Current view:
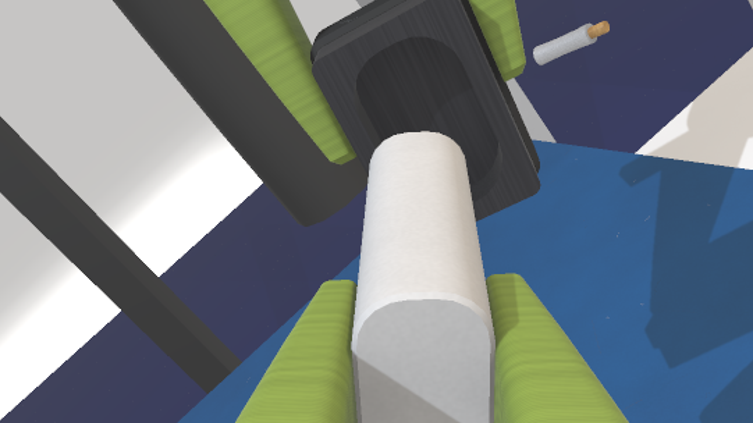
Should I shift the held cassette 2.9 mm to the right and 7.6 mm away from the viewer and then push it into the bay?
Not yet. That move goes the wrong way. Turn the held cassette 24 deg anticlockwise, as seen from its rear end. Move the held cassette 2.9 mm to the right and 7.6 mm toward the viewer. Then push it straight in.
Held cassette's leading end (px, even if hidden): (418, 215)
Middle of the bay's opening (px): (429, 129)
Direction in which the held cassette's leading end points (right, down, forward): [0.05, -0.53, 0.85]
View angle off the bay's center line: 18 deg
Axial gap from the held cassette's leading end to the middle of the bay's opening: 27.5 mm
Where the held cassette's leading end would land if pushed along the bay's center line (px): (417, 165)
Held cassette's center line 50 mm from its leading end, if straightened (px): (423, 352)
